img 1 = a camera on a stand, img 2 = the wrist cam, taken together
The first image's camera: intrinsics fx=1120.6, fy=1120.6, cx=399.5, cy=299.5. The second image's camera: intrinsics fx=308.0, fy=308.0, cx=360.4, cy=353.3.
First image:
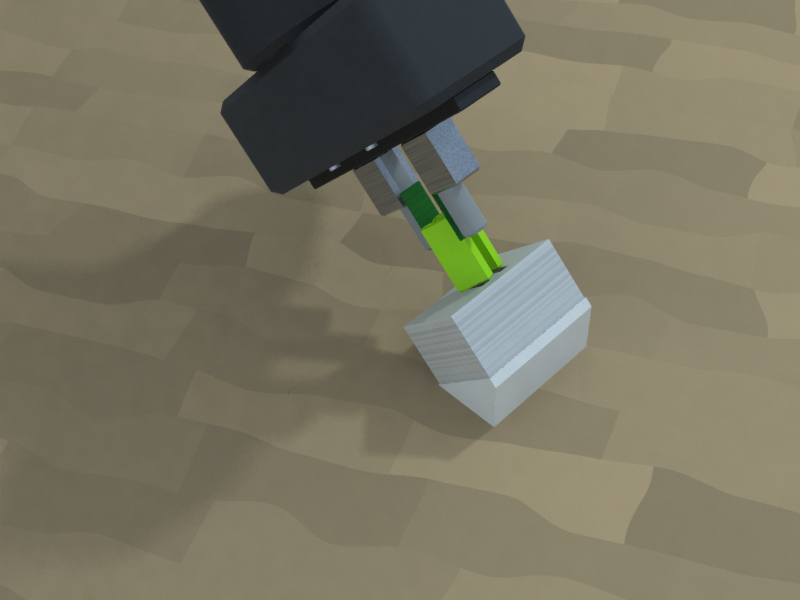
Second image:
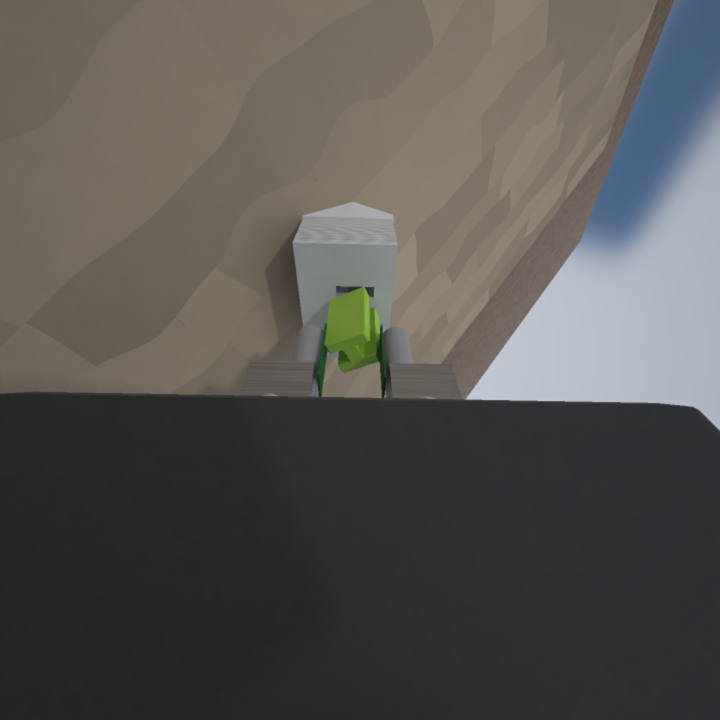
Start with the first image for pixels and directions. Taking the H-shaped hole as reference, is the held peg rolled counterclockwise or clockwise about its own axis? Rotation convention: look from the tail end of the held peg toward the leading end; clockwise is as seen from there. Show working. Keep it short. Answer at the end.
Across its leading end, its midline runs from (468,284) to (495,272)
Matched to the H-shaped hole, that would run from (472,281) to (491,276)
So it's rolled about 26° counterclockwise
Final answer: Counterclockwise
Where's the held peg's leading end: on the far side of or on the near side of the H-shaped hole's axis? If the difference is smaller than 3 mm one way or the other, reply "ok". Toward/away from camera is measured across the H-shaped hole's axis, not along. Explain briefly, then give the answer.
The first image: leading end at (481,278), H-shaped hole at (485,278)
The second image: leading end at (354,307), H-shaped hole at (355,303)
Let g be the gap along the axis, d the offset away from the first image's camera, and s the offset to the right in the first image
s ≈ -1.4 mm
In the first image it looks 0.5 mm out along the axis: 0.98 g + 0.18 d = 0.5
In the second image it looks 0.0 mm across the axis (right is positive): -0.86 d + 0.5 s = 0.0
Solving: g = 0.7 mm, d = -0.8 mm
Final answer: ok
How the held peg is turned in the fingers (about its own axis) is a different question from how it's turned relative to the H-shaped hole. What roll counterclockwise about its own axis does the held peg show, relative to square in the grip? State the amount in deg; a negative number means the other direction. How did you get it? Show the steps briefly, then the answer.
Across its leading end, its midline runs from (468,284) to (495,272)
Square in the fingers, that would run from (472,281) to (491,276)
So it's rolled about 26° counterclockwise
Final answer: 26
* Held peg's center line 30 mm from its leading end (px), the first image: (443,217)
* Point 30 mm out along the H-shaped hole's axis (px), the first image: (447,216)
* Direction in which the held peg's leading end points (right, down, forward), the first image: [0.53, 0.83, 0.16]
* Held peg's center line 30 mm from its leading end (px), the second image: (353,352)
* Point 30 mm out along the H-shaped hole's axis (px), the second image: (353,348)
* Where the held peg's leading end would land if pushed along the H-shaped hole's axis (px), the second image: (354,306)
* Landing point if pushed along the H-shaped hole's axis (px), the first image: (482,280)
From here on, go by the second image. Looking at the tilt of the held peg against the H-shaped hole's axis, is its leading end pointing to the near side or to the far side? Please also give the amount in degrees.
0°
